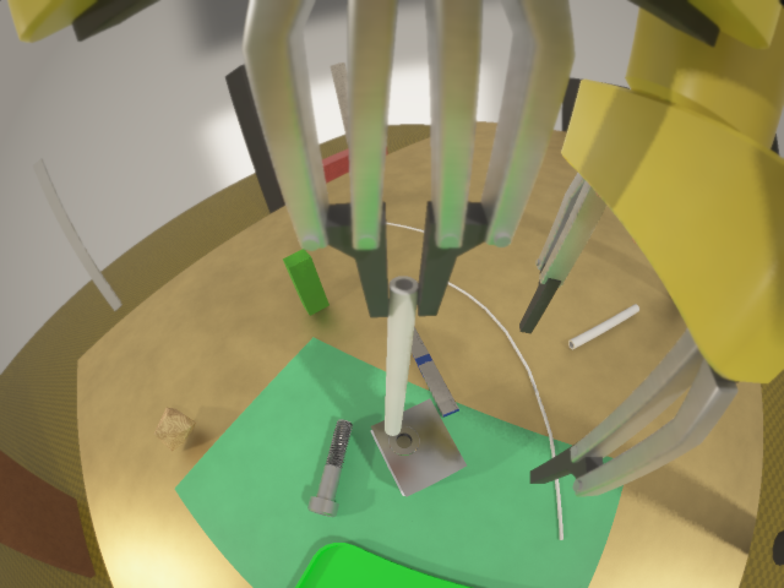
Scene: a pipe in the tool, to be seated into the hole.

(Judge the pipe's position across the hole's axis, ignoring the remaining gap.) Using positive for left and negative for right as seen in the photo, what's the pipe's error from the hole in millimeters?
+8.3 mm
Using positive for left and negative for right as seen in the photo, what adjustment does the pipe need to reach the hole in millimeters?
-8.3 mm
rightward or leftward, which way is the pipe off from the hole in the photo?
leftward
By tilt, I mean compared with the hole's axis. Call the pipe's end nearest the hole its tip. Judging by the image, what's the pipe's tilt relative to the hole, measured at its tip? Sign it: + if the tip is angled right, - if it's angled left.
-3°
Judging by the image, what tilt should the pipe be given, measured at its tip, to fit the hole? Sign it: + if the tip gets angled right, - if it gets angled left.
3°
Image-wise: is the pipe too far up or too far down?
Too far up
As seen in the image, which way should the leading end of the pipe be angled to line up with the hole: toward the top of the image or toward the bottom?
top
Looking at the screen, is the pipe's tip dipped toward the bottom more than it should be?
Yes
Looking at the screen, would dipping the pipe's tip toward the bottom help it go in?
No
